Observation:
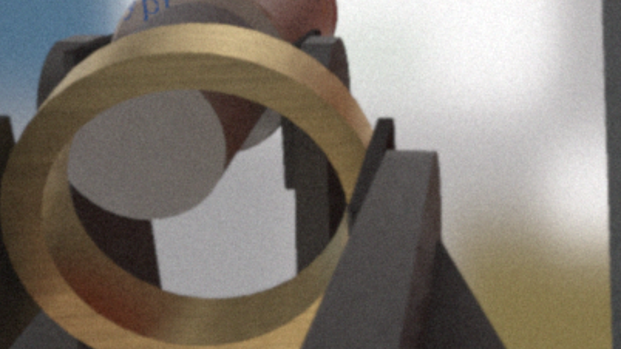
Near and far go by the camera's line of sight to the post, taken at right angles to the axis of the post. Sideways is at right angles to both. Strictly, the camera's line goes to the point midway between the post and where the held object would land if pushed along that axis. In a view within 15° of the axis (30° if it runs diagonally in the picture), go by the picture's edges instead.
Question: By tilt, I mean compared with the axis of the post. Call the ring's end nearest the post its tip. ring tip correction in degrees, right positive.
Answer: 8
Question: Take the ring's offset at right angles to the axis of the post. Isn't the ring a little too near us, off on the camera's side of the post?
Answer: Yes
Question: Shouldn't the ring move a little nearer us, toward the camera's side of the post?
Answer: No
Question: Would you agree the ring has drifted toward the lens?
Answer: Yes
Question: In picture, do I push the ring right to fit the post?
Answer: No
